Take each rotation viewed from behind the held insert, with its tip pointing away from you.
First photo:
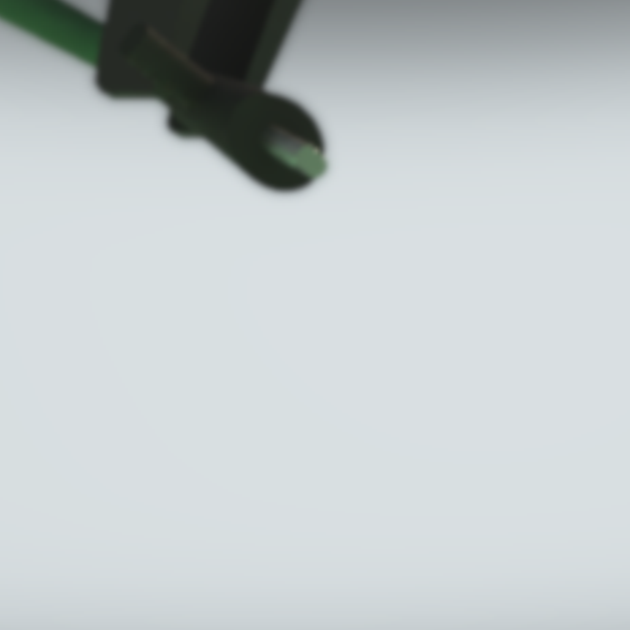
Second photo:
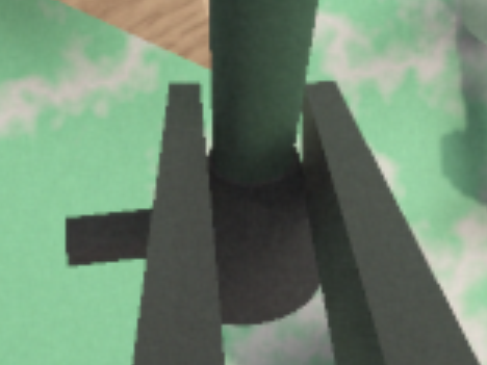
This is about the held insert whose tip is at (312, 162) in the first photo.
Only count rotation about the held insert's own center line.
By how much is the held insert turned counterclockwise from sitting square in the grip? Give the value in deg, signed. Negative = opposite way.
+6

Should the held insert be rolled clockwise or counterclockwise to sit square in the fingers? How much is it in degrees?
6° clockwise
